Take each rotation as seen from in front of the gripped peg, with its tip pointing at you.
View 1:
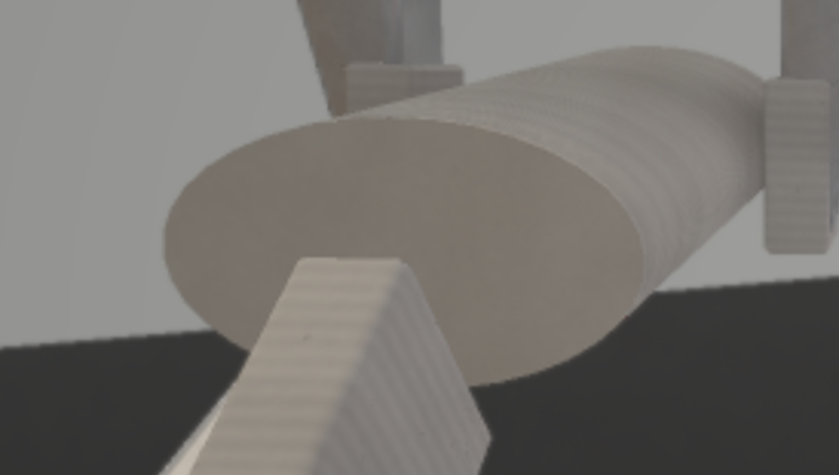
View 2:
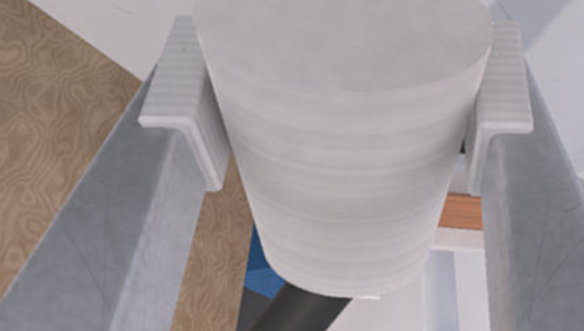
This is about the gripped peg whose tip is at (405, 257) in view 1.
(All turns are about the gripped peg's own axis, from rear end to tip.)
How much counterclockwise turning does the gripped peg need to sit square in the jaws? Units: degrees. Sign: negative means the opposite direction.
-2
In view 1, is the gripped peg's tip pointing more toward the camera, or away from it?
Toward
